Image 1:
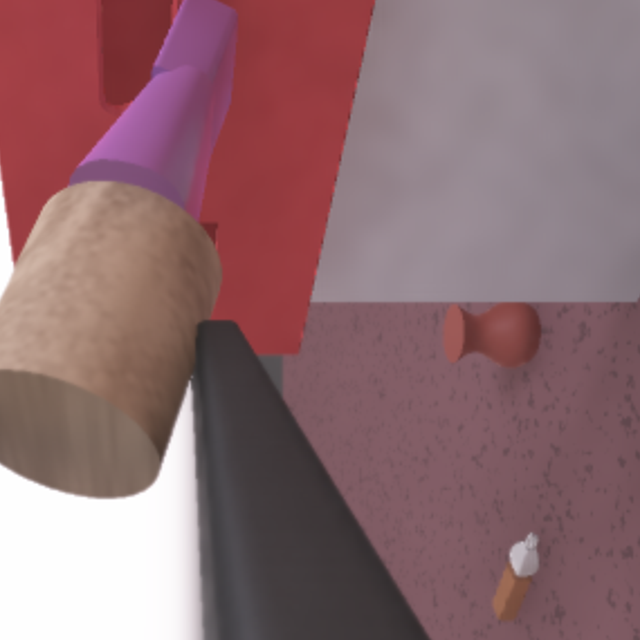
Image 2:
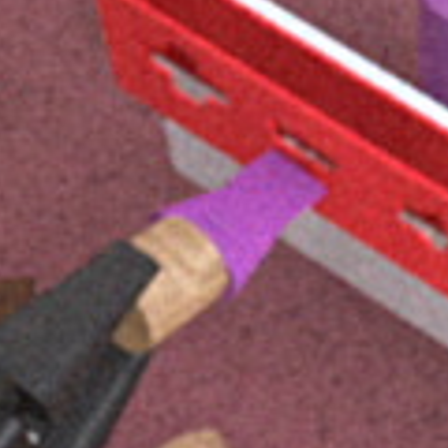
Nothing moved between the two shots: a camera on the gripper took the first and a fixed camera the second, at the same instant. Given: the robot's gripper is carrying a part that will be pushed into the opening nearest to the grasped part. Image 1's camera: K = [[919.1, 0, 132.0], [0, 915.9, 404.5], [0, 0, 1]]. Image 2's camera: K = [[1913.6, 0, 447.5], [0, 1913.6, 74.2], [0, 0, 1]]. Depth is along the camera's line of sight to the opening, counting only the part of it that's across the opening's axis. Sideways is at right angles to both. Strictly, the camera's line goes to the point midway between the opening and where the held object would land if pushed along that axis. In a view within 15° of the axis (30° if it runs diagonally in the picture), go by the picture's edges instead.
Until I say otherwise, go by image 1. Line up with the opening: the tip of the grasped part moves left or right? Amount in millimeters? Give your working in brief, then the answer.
Tip at (210,54), opening at (136,43)
Gap along the axis ≈ 3.9 mm
Pushed straight in, it lands at (209,42)
Its miss has a component of 72.7 px right
Scale that way ≈ 5.35 px/mm
Offset = 72.7 / 5.35 = 13.6 mm
So: 13.6 mm left

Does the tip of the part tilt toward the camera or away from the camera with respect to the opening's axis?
toward

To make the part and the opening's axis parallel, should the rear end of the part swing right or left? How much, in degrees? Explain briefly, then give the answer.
Tip at (210,54)
50 mm back along its center line: (132,248)
If it were straight, that would be at (227,235)
The difference has a component of 96.3 px left
At about 6.5 px/mm, that's 96.3 / 6.5 = 14.8 mm
Its rear end leans asin(14.8 / 50) = 17° that way, so its tip points right
So: 17 deg right
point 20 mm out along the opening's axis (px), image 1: (137,105)
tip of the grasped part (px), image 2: (297,177)
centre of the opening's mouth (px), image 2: (301,149)
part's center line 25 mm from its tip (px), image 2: (247,213)
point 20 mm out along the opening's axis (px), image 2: (266,192)
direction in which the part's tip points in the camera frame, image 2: [0.61, -0.46, 0.64]
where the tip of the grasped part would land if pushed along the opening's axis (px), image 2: (303,169)

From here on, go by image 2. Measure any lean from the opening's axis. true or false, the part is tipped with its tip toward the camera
false

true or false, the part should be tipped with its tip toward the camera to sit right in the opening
true
